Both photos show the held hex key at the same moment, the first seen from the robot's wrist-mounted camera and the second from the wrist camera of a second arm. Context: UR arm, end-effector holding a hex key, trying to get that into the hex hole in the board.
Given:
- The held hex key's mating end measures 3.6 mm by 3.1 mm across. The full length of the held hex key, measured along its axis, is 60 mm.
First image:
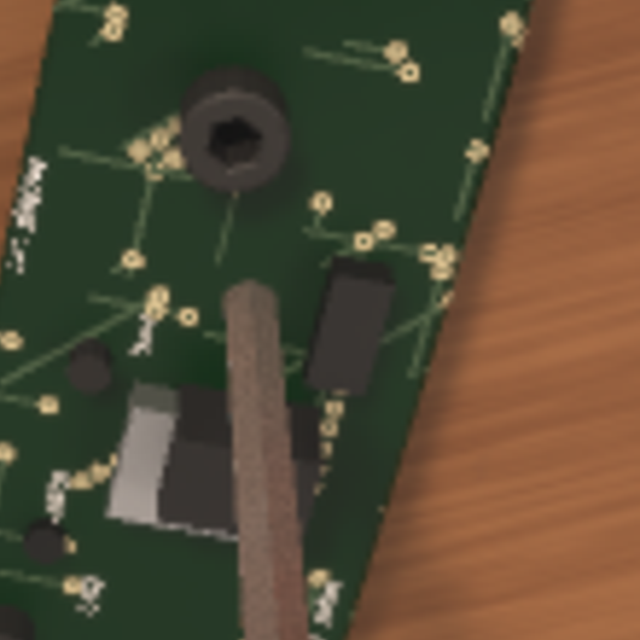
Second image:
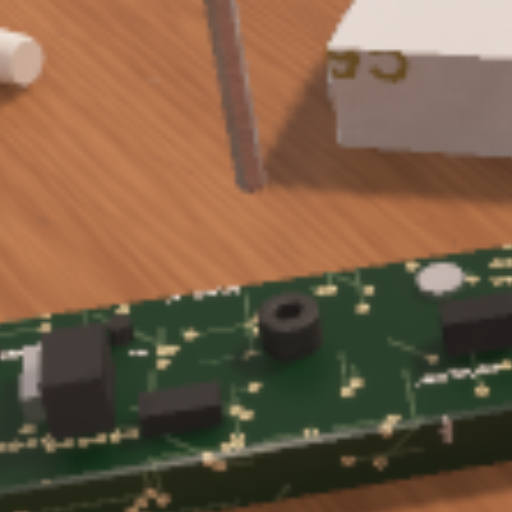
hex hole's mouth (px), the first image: (234, 145)
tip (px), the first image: (249, 303)
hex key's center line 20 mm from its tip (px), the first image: (263, 475)
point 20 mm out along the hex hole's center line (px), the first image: (238, 274)
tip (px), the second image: (251, 186)
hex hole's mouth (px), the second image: (287, 309)
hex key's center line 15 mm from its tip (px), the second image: (233, 79)
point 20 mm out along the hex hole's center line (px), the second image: (265, 179)
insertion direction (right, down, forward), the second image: [0.04, 0.81, 0.58]
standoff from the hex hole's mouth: 20 mm
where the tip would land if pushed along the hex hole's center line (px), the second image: (274, 317)
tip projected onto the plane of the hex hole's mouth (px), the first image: (244, 170)
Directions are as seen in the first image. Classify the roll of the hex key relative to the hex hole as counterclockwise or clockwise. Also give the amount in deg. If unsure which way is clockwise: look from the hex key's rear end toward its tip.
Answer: Can't tell exactly from this view: somewhere between 5° clockwise and 25° counterclockwise. I'd look again from closer, or from another side.
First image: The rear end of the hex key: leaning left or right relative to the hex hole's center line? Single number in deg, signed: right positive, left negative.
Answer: 1
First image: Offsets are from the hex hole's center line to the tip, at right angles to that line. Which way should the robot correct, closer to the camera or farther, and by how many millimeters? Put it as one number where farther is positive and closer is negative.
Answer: -2 mm
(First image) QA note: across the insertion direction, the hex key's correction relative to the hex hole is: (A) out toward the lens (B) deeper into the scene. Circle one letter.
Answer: A
